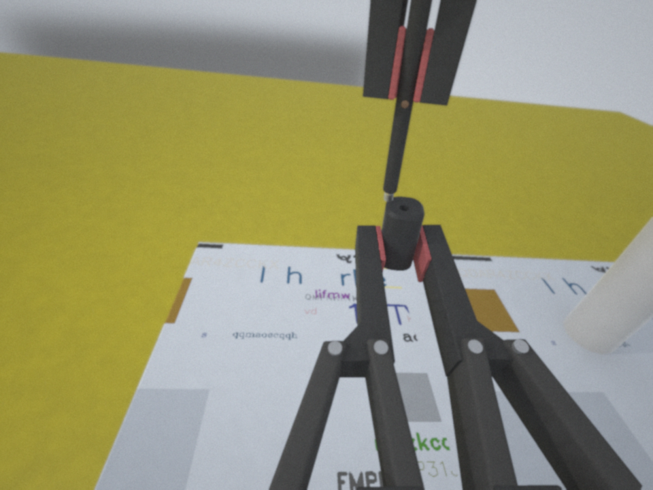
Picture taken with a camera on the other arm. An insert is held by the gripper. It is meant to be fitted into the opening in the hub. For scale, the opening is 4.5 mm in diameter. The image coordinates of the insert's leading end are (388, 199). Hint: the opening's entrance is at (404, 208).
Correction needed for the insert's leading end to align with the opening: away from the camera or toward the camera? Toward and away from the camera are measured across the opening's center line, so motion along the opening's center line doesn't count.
Toward
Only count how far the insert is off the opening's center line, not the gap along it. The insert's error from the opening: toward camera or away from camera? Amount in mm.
Away from camera, 2.6 mm.
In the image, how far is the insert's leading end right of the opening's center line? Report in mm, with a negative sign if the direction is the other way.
-7.2
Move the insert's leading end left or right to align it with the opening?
Right
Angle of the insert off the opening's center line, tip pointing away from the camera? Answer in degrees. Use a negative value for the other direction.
+6
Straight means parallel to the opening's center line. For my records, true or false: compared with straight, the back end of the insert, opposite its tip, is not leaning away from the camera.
True
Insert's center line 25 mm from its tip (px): (397, 144)
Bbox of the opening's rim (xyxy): [398, 205, 409, 210]
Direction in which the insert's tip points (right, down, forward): [0.00, 0.71, 0.70]
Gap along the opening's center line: 1.4 mm
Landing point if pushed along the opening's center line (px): (387, 202)
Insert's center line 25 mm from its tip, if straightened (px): (398, 141)
